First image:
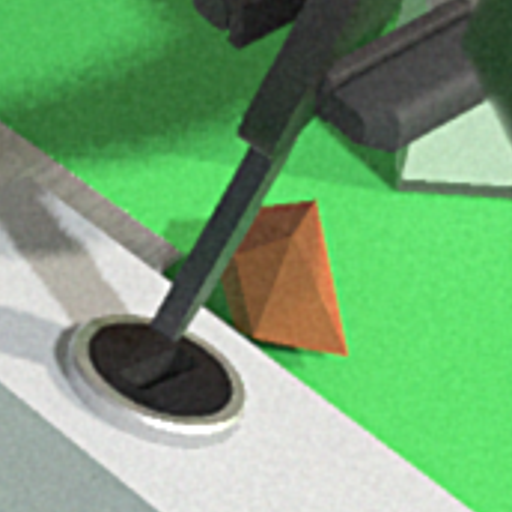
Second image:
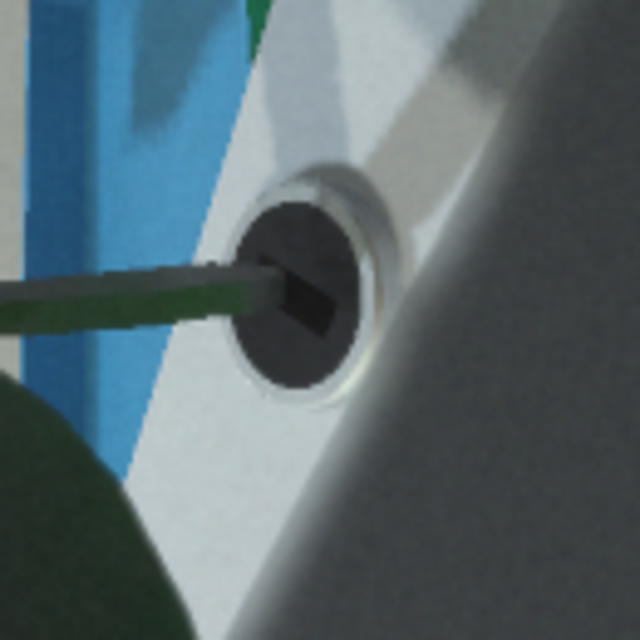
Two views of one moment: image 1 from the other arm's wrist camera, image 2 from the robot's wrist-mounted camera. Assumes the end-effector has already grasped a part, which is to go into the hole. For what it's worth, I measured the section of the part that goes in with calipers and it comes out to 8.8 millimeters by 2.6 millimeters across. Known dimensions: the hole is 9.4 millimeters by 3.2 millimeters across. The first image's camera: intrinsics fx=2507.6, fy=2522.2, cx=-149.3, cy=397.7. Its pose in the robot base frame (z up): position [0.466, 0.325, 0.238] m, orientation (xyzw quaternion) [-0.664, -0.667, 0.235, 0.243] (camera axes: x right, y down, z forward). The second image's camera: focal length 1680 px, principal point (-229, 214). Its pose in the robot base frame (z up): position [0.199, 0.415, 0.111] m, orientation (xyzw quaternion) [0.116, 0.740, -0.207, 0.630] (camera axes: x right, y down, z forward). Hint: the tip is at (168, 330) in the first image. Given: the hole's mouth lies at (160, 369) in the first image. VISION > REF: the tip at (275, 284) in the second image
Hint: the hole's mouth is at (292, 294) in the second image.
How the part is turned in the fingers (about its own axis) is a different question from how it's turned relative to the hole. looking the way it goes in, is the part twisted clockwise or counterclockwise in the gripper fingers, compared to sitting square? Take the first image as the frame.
counterclockwise

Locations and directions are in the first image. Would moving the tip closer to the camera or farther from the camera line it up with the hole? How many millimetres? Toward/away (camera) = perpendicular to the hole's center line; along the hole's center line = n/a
1.8 mm closer

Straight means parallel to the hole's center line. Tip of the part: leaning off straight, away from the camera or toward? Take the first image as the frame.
Away

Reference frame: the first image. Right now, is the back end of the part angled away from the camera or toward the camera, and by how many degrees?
Toward the camera, 9 degrees

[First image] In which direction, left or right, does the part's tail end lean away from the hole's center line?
right

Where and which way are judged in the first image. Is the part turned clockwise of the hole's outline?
No.

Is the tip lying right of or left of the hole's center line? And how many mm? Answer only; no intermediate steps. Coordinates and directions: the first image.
0.7 mm left

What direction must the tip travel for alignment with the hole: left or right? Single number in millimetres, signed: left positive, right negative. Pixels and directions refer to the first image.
-0.7
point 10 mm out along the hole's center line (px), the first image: (195, 285)
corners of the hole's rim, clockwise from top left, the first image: (117, 372), (177, 346), (202, 365), (142, 391)
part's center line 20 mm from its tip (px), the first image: (253, 181)
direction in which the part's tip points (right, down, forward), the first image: [-0.30, 0.65, 0.70]
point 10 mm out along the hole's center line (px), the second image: (190, 293)
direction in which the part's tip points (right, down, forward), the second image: [0.95, -0.07, 0.30]
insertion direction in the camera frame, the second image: [0.90, 0.03, 0.43]
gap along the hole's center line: 3.3 mm
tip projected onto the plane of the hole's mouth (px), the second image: (308, 285)
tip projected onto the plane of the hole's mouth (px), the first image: (157, 357)

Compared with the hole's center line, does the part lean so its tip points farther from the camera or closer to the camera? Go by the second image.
closer
